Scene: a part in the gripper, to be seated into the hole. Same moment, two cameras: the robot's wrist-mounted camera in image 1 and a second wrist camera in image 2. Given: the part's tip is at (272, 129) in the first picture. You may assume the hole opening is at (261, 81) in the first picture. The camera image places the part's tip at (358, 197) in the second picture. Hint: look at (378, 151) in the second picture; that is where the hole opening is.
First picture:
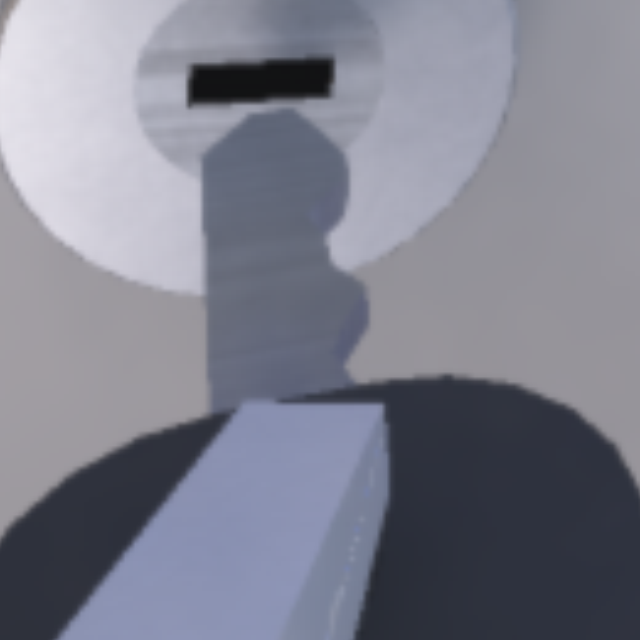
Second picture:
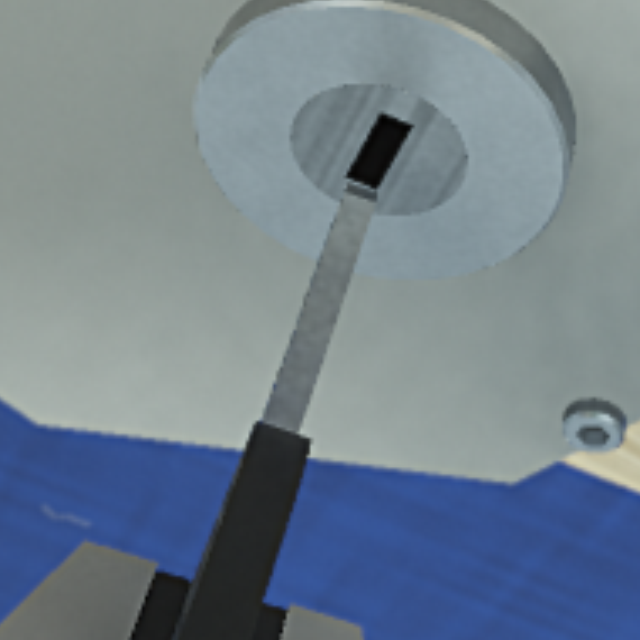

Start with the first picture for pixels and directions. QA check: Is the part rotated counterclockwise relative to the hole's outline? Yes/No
Yes

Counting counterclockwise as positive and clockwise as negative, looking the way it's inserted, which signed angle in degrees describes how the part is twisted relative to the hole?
5.0°
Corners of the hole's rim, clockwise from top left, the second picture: (380, 111), (413, 125), (377, 190), (344, 176)
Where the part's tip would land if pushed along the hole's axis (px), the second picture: (372, 154)

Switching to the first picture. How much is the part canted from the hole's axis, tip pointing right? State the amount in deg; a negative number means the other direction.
-2.0

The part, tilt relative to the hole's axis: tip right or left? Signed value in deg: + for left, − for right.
2.0
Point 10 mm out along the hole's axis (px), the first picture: (263, 191)
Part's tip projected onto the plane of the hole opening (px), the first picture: (271, 84)
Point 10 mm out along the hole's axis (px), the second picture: (344, 256)

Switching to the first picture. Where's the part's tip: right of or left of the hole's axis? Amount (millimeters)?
Right, 0.5 mm
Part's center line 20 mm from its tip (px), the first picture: (294, 386)
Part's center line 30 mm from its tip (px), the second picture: (217, 603)

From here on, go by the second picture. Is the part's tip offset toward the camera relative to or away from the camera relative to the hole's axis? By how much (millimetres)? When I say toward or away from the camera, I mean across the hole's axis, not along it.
Away, 0.5 mm
